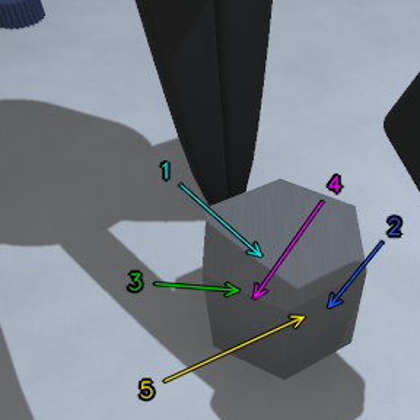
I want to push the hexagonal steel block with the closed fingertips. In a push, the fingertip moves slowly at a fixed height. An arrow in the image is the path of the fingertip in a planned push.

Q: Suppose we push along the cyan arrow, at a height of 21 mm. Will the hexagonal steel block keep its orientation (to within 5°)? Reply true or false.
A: true
